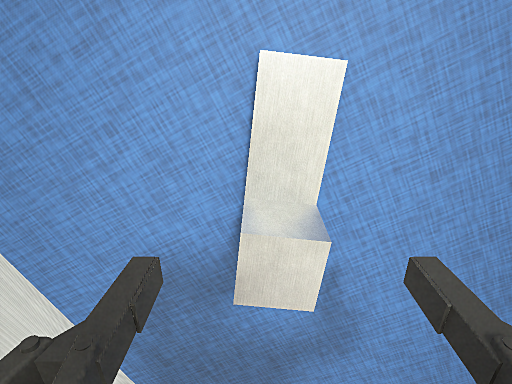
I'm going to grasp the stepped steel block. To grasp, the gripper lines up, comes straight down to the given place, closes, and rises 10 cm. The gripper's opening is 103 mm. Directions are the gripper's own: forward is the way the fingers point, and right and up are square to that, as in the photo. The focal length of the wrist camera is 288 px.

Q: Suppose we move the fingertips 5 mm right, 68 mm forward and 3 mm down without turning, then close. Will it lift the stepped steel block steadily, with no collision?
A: Yes.
